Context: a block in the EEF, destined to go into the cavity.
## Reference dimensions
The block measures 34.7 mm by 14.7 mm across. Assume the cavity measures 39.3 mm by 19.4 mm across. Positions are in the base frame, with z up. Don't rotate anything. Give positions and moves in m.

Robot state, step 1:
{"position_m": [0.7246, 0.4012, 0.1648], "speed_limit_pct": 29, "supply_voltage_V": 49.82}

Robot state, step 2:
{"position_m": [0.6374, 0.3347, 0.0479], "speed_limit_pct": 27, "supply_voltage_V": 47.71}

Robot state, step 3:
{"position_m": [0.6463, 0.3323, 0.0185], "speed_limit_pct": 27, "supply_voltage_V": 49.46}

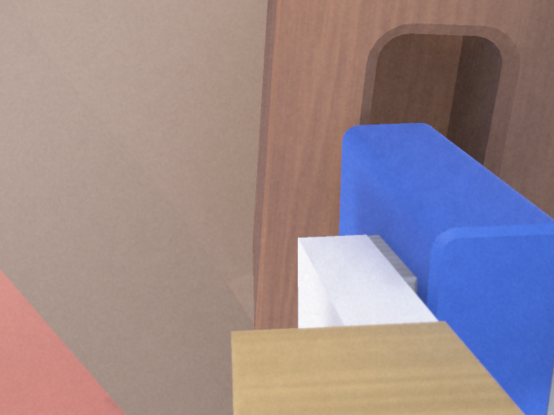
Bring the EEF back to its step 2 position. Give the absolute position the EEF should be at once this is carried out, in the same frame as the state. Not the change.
[0.6374, 0.3347, 0.0479]
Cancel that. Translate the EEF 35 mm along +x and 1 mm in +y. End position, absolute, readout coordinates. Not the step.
[0.6813, 0.3333, 0.0185]
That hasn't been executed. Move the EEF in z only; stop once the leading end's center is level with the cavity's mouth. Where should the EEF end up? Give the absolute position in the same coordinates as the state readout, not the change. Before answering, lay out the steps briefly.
Now at [0.6463, 0.3323, 0.0185]
Move by [0.0000, 0.0000, -0.0033]
x: 0.6463 + 0.0000 = 0.6463
y: 0.3323 + 0.0000 = 0.3323
z: 0.0185 - 0.0033 = 0.0152
=> [0.6463, 0.3323, 0.0152]
